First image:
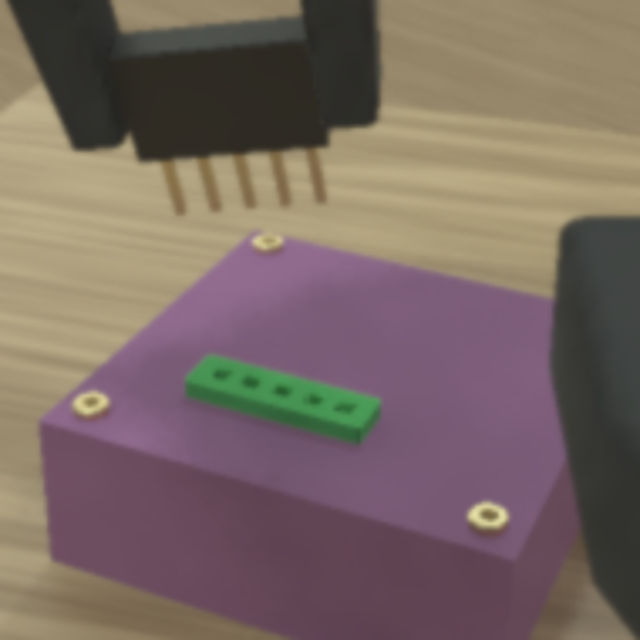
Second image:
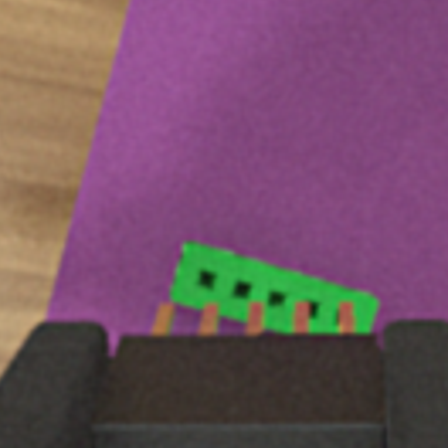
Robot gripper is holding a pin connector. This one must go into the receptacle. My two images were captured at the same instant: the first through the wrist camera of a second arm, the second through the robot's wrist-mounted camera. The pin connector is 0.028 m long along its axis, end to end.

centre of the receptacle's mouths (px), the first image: (282, 390)
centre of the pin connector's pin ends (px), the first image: (251, 206)
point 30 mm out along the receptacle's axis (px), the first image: (285, 207)
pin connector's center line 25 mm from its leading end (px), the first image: (215, 57)
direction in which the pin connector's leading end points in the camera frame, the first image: [0.13, 0.73, 0.67]
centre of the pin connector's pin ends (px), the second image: (257, 308)
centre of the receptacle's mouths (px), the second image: (276, 300)
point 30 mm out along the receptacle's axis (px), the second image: (308, 358)
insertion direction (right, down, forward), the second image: [-0.17, -0.29, 0.94]
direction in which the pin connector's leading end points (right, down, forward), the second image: [-0.01, -0.51, 0.86]
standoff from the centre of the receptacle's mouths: 27 mm
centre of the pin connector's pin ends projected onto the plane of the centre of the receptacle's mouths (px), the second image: (237, 264)
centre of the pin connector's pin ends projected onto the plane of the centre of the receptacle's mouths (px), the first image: (251, 368)
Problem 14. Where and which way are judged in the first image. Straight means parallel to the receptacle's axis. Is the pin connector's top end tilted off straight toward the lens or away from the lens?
Toward the lens, 13 degrees.
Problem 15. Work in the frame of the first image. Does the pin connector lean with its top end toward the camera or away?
toward
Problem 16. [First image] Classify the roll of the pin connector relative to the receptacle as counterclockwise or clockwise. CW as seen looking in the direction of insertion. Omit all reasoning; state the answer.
counterclockwise
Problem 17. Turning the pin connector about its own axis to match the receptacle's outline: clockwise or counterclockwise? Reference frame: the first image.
clockwise
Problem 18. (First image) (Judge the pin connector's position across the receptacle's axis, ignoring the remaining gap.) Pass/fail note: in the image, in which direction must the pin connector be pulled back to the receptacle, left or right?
Right
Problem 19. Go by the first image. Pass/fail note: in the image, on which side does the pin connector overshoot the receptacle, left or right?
Left
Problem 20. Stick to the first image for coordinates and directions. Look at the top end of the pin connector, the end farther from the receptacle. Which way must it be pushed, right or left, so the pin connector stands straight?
Right
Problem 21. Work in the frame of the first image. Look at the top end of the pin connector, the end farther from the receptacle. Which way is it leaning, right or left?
Left
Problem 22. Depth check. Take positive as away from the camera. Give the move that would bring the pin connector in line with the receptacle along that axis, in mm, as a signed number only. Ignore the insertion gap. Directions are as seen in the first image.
-6
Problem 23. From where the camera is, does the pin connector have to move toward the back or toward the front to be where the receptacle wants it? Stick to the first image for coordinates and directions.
front
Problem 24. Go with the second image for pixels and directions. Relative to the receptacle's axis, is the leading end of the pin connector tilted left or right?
right
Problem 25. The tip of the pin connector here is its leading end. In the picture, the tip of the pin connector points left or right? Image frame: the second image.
right
